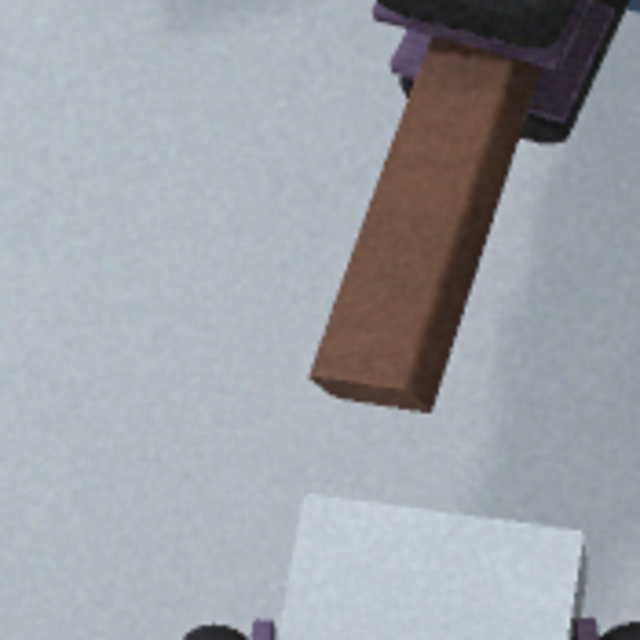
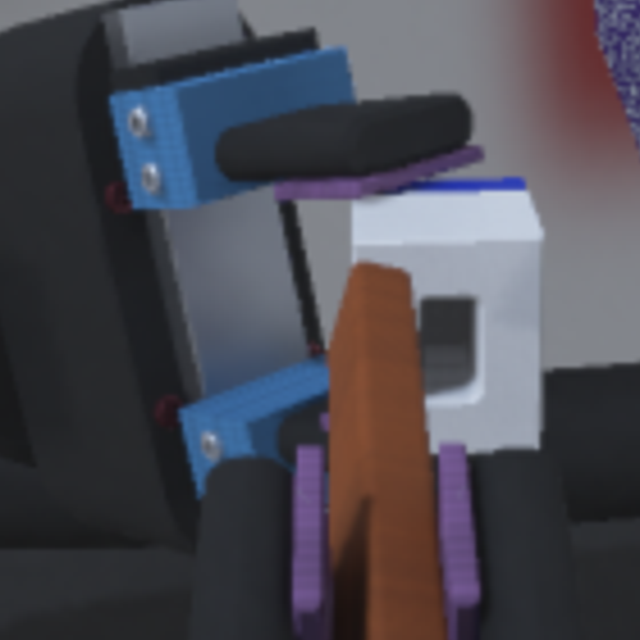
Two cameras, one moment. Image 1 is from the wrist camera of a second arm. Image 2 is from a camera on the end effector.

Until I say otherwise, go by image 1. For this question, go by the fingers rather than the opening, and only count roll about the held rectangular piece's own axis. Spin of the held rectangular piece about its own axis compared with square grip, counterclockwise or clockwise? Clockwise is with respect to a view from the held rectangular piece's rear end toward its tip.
clockwise
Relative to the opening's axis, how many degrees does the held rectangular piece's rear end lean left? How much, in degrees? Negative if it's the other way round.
-7
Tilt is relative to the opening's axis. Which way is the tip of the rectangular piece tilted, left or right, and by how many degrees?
Left, 7 degrees
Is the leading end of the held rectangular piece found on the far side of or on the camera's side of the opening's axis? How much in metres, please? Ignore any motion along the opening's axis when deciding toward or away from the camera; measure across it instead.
camera's side, 0.007 m
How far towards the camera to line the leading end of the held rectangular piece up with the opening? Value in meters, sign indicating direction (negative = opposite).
-0.007
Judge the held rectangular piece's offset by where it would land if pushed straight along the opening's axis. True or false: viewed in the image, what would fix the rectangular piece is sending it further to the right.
True
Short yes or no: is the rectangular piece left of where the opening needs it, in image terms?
Yes
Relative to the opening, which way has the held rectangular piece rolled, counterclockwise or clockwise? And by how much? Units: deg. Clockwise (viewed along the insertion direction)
clockwise, 16 degrees
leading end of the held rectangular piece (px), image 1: (369, 394)
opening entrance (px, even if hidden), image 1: (456, 533)
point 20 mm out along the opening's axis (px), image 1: (485, 357)
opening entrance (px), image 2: (449, 350)
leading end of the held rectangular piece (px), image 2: (369, 314)
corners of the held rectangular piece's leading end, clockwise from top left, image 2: (353, 258), (414, 271), (383, 368), (325, 356)
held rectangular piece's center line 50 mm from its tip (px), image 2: (386, 624)
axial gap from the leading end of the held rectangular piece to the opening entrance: 0.011 m
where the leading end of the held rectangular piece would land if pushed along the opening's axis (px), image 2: (368, 276)
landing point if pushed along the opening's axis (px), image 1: (349, 502)
